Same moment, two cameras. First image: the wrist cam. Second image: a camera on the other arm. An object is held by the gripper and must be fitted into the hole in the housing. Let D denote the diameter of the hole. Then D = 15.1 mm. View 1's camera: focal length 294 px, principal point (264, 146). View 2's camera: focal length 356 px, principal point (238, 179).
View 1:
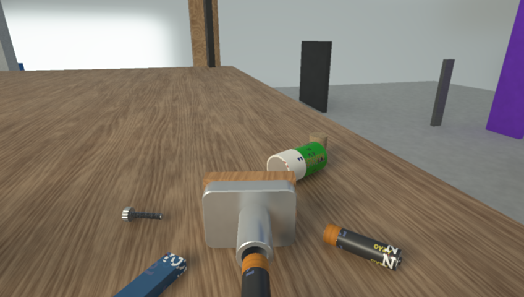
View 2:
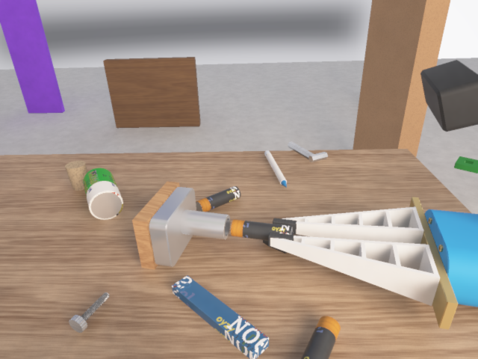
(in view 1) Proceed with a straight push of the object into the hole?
Yes. It's lined up and straight, so slide it straight in.
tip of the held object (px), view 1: (255, 263)
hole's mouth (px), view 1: (254, 257)
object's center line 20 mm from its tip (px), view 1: (255, 293)
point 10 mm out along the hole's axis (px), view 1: (255, 270)
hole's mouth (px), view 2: (227, 227)
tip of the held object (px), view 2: (232, 227)
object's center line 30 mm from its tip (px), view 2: (267, 231)
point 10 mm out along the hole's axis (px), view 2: (238, 228)
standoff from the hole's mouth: 4.8 mm
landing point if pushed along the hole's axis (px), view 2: (227, 226)
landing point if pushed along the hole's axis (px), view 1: (255, 257)
